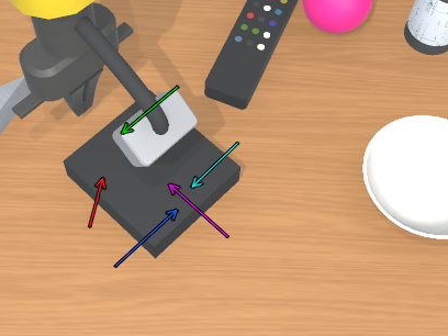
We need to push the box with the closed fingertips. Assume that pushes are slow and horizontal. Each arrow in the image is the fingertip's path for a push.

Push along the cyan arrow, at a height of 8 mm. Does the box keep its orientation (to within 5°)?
No.
